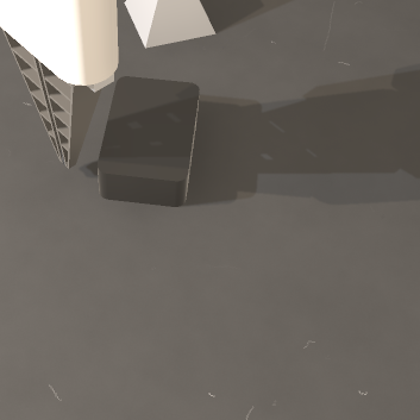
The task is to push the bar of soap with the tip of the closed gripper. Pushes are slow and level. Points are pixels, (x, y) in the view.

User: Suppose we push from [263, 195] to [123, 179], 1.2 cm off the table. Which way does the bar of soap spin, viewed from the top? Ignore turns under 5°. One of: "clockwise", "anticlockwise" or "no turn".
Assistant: clockwise
